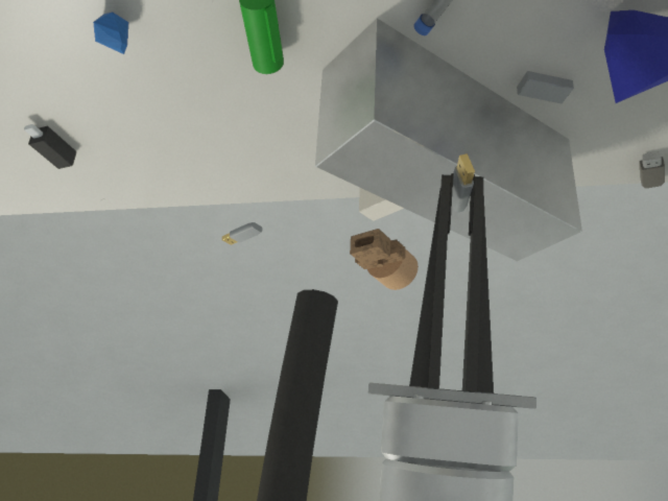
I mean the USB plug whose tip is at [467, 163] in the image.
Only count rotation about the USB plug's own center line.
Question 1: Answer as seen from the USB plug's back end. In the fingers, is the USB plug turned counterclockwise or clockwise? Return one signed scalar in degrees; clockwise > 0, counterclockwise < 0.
22

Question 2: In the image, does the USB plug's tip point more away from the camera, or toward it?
toward
